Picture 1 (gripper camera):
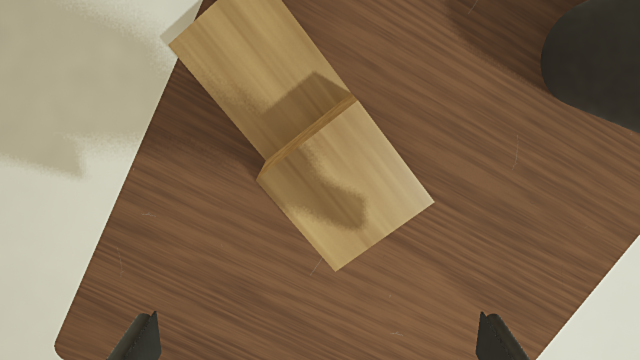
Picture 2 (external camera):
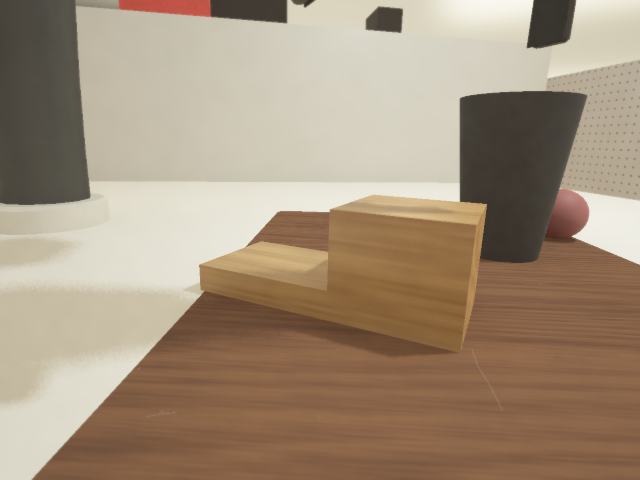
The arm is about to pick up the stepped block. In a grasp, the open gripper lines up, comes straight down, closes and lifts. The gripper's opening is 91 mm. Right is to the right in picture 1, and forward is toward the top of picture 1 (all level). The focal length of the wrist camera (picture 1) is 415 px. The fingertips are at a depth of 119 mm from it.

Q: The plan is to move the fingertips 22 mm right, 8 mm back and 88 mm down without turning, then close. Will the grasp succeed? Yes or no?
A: No
